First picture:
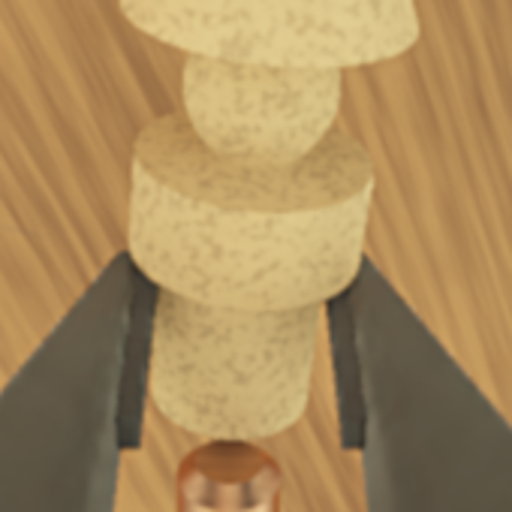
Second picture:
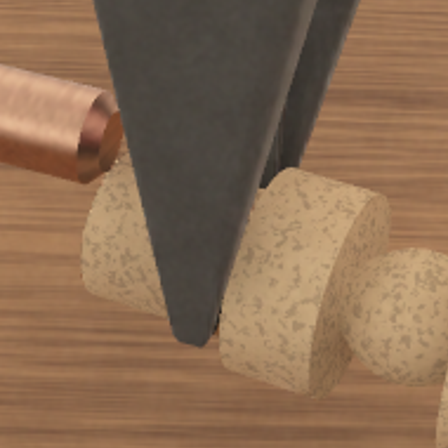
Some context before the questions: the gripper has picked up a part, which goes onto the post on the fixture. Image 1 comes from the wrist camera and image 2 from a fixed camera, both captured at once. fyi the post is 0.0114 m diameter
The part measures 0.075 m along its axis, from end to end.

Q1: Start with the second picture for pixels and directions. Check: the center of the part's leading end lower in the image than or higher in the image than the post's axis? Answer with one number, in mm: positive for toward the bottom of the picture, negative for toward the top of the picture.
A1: 9.2
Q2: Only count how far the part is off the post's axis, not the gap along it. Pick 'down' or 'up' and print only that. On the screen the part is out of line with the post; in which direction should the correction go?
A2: up
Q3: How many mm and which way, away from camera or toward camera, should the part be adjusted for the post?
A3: 6.5 mm toward the camera.
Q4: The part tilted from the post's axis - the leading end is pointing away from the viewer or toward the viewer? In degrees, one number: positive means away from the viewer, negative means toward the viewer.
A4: 3
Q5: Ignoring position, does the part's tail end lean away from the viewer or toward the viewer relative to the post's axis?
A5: Toward
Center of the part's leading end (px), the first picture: [228, 390]
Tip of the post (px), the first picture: [229, 460]
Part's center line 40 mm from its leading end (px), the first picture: [263, 67]
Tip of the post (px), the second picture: [111, 141]
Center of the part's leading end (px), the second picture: [113, 222]
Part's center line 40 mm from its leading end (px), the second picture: [430, 322]
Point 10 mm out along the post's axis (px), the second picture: [191, 161]
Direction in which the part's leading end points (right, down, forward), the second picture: [-0.88, -0.28, 0.37]
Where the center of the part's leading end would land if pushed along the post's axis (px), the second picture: [108, 220]
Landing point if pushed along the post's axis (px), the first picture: [228, 395]
